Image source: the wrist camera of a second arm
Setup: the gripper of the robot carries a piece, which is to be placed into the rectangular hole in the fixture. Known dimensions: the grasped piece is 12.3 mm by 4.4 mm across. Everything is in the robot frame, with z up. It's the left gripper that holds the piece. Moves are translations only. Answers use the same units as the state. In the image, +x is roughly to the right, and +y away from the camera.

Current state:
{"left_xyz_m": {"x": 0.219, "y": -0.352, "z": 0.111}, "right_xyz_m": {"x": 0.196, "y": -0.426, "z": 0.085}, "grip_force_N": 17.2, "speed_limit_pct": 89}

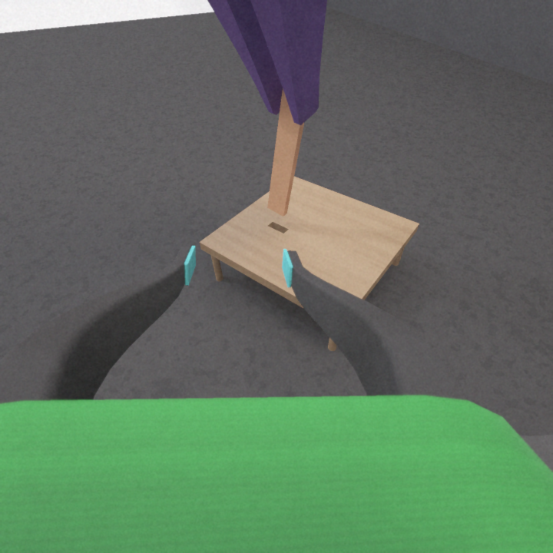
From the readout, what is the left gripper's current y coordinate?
-0.352

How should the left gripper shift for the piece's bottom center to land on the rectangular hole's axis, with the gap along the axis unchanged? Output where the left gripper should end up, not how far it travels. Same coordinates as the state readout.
{"x": 0.219, "y": -0.354, "z": 0.111}
